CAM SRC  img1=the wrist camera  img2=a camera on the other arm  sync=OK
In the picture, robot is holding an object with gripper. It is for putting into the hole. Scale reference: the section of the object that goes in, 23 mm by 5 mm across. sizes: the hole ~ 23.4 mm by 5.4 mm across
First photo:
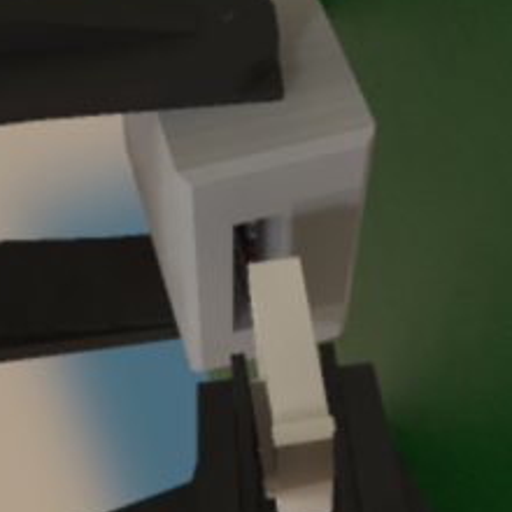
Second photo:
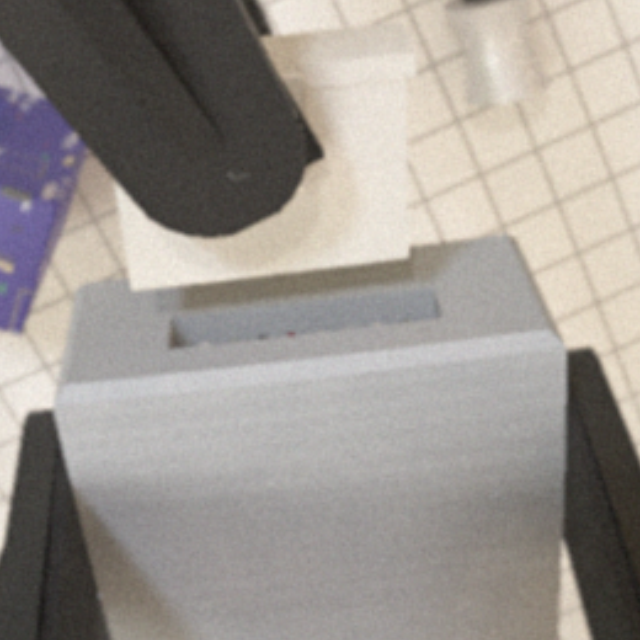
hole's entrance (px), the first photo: (256, 277)
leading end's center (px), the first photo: (276, 311)
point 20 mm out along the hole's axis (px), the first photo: (312, 440)
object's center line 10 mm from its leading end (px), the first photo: (291, 398)
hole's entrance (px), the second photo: (303, 318)
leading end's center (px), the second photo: (268, 259)
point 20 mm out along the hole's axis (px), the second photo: (278, 100)
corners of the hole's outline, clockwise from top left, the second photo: (170, 317), (433, 287), (443, 317), (168, 349)
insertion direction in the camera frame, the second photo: [0.11, 0.90, 0.42]
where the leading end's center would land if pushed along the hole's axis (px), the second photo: (275, 319)
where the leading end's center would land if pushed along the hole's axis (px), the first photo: (259, 265)
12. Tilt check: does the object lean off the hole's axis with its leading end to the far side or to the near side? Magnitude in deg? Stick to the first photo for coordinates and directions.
0°
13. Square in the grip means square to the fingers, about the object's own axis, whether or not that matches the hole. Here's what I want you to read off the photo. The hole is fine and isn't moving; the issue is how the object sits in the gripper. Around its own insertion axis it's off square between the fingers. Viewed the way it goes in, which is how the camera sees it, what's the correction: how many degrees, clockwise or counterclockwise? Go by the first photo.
2 degrees counterclockwise
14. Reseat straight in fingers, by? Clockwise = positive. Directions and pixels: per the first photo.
-2°
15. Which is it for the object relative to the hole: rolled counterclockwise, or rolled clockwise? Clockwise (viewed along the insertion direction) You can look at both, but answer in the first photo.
counterclockwise
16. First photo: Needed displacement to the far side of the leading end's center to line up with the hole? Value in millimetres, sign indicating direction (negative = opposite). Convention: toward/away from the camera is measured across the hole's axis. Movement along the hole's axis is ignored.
2.3
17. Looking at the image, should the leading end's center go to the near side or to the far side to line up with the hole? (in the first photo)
far side
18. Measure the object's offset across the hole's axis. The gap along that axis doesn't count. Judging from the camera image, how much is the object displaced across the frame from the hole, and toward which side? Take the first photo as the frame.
0.8 mm toward the right
